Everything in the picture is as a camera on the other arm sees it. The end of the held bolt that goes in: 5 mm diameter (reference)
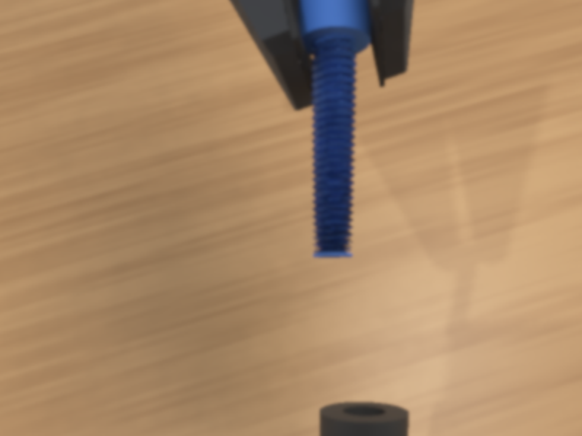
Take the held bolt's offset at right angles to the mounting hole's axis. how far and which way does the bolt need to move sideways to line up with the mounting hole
4.2 mm right
